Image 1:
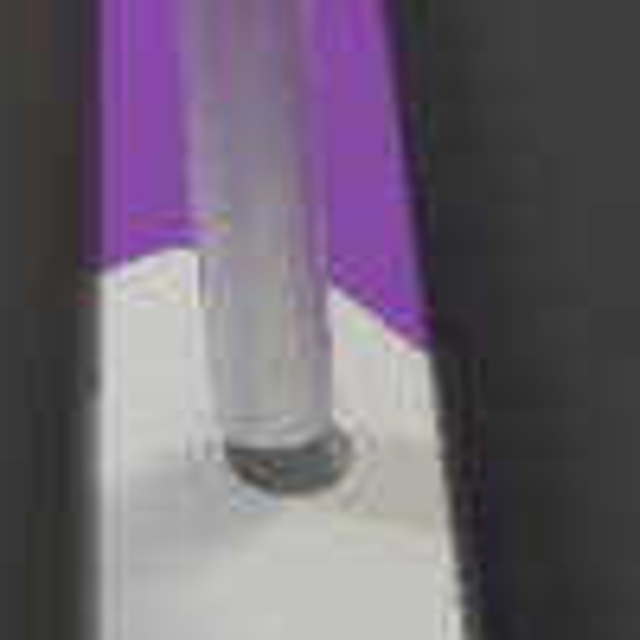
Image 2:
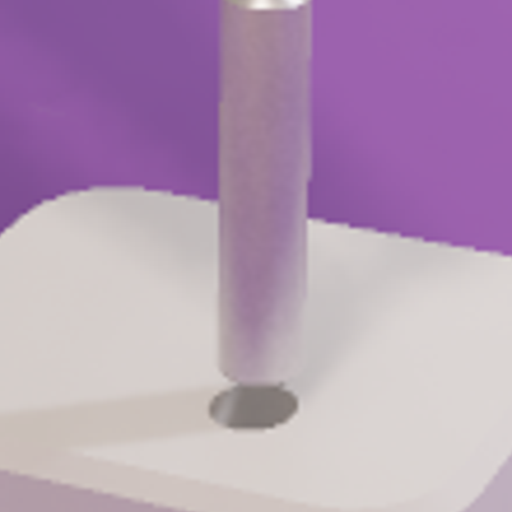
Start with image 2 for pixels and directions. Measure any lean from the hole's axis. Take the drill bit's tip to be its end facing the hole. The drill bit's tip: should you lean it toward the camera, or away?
away

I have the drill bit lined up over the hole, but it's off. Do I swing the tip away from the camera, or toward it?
Away from the camera.

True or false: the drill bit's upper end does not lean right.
false

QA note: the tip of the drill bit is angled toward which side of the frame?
Left

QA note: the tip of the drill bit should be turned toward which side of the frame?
Right

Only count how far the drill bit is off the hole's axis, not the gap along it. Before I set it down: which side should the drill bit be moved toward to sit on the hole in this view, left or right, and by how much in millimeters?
Left, 1 millimeter

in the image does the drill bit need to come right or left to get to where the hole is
left

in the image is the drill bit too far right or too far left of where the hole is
too far right
